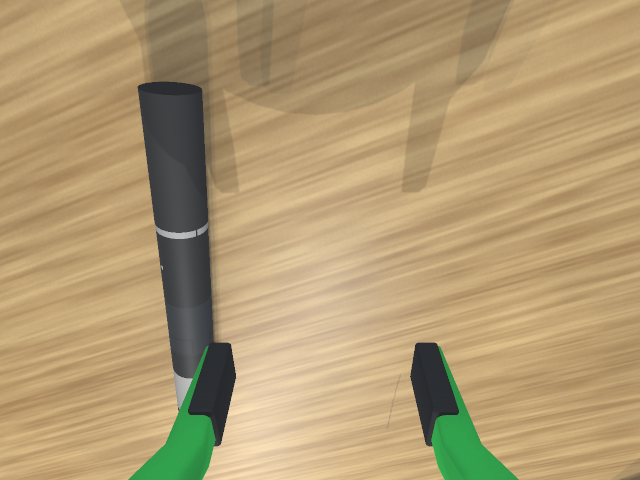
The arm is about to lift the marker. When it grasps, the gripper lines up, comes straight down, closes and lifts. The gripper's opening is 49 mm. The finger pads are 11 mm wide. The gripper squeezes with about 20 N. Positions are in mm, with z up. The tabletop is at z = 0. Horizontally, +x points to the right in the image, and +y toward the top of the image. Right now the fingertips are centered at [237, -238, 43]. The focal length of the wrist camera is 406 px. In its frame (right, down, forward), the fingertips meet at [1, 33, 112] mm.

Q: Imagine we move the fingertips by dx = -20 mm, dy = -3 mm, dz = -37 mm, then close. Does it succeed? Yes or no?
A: No
